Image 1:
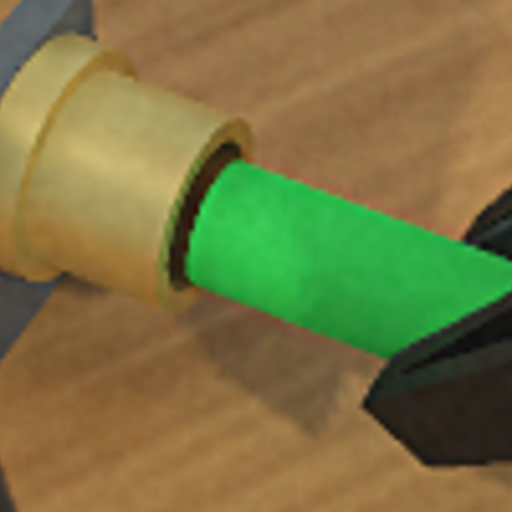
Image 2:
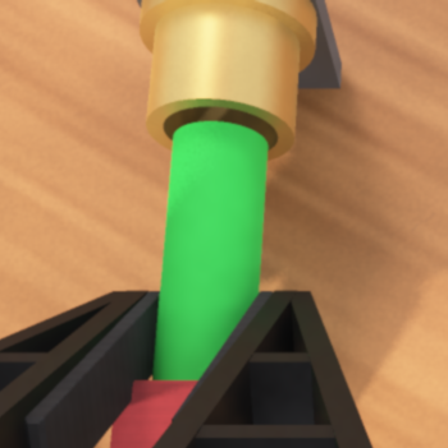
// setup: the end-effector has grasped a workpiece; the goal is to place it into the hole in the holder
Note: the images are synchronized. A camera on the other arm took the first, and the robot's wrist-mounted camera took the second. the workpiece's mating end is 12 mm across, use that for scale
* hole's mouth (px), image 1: (206, 216)
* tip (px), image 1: (218, 223)
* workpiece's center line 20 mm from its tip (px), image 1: (419, 300)
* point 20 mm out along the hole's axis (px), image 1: (406, 293)
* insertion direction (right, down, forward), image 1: [-0.89, -0.33, 0.30]
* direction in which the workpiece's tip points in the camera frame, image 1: [-0.89, -0.33, 0.30]
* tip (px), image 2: (220, 142)
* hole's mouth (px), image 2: (221, 133)
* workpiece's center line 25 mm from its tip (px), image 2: (207, 325)
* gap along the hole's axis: 1.2 mm
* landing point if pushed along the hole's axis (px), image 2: (221, 134)
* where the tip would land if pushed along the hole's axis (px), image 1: (206, 218)

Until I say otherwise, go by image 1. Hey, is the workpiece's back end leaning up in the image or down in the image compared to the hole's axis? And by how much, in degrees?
up, 0.2°

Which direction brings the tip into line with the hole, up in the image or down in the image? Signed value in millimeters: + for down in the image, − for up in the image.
-0.2

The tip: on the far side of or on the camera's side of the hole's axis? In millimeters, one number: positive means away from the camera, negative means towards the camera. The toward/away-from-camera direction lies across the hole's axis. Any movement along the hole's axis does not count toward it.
0.2

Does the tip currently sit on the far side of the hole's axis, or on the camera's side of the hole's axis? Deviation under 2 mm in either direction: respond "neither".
neither

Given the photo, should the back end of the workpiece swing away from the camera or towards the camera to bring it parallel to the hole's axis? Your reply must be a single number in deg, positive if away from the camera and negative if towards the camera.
-0.2

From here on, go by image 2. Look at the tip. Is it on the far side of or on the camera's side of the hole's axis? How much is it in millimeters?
far side, 0.3 mm
